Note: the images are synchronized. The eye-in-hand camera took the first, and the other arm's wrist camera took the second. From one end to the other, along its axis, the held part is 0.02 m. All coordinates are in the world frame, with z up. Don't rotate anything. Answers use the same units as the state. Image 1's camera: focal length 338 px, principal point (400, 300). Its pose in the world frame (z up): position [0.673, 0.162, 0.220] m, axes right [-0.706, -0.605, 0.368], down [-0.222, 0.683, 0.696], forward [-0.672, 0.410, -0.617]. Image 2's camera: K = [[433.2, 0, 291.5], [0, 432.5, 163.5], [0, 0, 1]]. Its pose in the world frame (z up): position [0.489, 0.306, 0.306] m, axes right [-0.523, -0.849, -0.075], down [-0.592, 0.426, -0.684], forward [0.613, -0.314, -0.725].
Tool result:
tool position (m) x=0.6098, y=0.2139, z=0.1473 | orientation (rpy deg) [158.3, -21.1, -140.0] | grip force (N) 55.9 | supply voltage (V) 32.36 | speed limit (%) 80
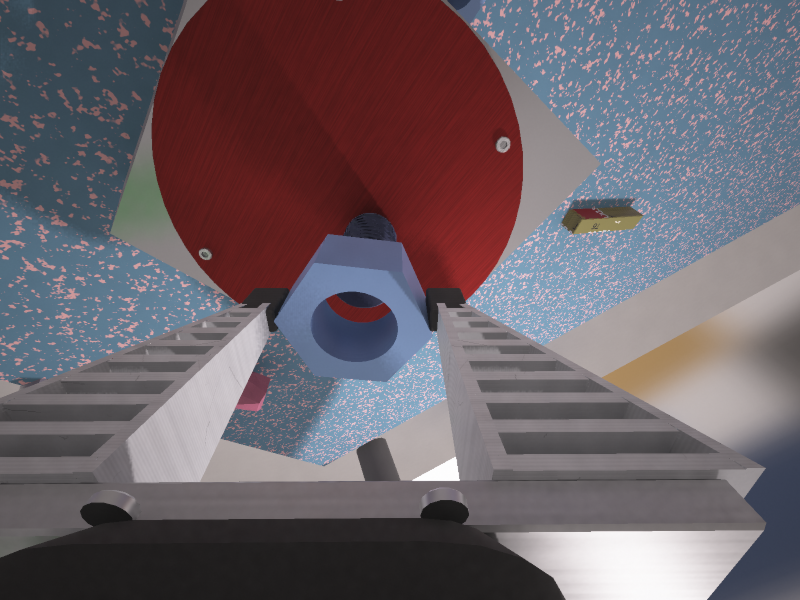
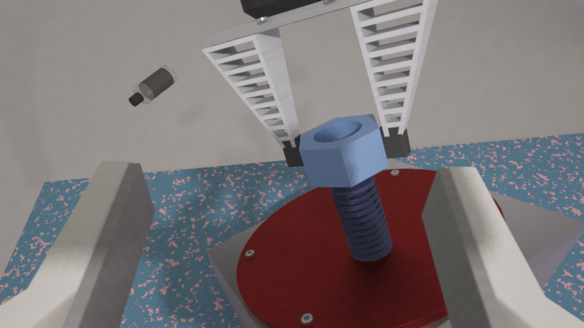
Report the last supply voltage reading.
32.36 V
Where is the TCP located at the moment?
x=0.6098, y=0.2139, z=0.1473
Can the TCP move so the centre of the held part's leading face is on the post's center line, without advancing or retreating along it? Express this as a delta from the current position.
x=-0.0001, y=0.0001, z=0.0000
